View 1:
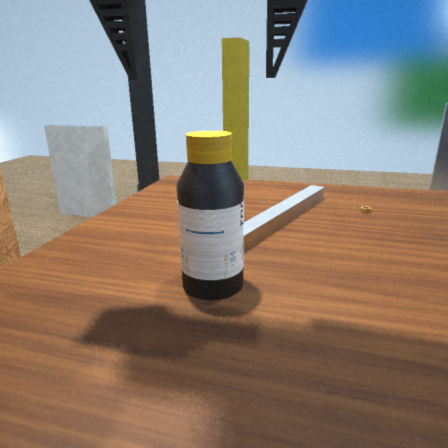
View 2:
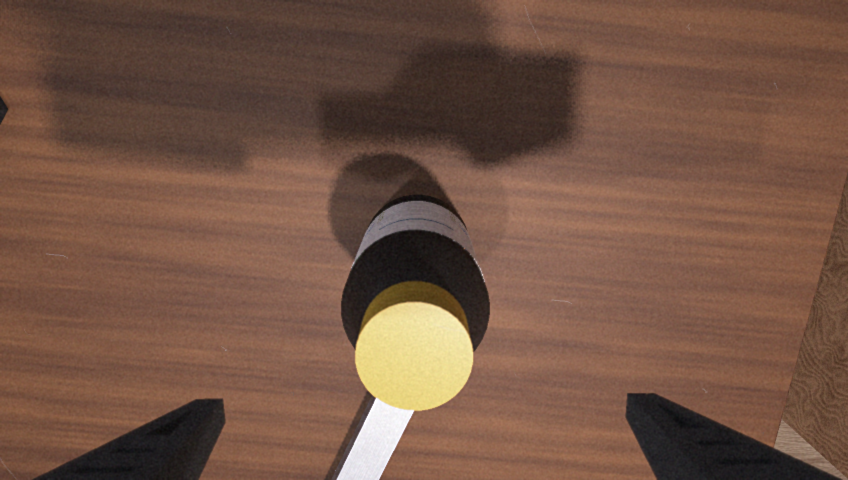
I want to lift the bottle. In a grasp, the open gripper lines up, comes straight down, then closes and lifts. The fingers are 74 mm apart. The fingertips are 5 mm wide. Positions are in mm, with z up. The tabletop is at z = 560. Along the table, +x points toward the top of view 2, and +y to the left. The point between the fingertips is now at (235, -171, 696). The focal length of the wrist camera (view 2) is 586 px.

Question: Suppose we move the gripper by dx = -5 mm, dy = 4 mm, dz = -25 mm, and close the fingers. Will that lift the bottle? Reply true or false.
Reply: false

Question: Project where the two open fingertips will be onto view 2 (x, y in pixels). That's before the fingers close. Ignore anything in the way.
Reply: (245, 372) and (569, 368)
